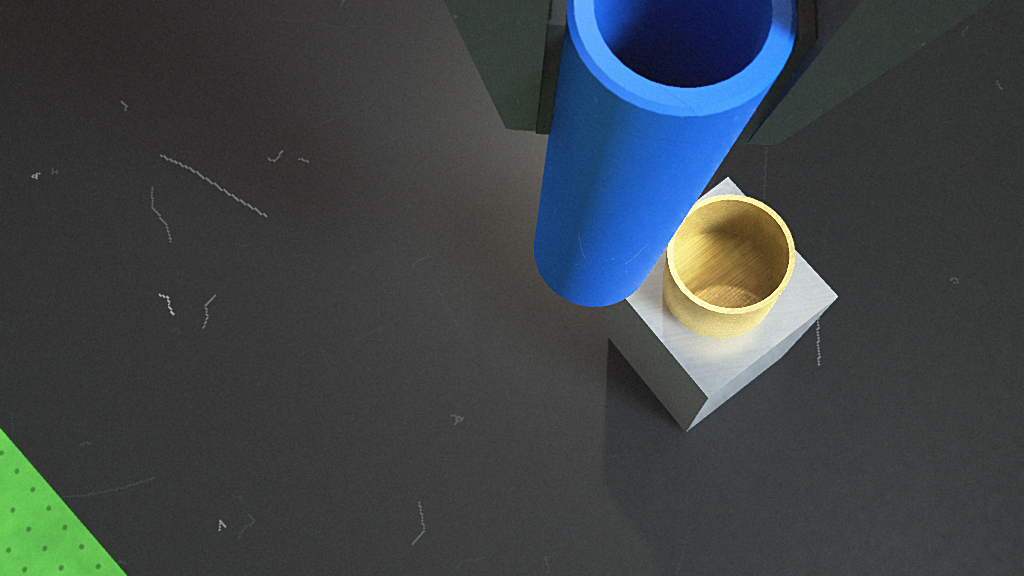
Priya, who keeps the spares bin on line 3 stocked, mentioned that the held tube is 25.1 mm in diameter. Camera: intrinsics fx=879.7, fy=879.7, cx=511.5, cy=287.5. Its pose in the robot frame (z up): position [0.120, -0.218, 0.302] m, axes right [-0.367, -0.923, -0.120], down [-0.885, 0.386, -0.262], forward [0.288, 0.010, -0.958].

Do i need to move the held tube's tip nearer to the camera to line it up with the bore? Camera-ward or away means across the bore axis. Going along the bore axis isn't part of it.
No

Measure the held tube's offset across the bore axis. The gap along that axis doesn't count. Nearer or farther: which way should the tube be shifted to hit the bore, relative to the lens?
Farther

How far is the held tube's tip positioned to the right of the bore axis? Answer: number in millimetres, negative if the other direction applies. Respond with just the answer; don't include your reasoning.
-29.3

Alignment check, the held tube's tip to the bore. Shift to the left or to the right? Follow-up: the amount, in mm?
Right, 29.3 mm

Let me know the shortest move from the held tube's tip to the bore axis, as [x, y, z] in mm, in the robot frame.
[-7.9, -29.6, 0.0]

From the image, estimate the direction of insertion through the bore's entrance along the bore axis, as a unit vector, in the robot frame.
[0.00, 0.00, -1.00]

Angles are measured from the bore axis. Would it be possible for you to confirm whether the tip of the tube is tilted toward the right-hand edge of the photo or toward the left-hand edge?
It is tilted toward the left-hand edge.

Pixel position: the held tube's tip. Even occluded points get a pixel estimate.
[593, 248]

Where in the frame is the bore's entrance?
[730, 253]

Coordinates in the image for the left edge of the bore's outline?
[673, 245]

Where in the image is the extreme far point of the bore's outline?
[737, 200]

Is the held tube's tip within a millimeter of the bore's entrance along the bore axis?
No

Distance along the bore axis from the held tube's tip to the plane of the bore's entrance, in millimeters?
18.3 mm

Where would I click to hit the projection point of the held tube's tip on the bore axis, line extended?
[741, 226]

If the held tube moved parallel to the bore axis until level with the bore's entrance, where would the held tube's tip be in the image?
[595, 272]
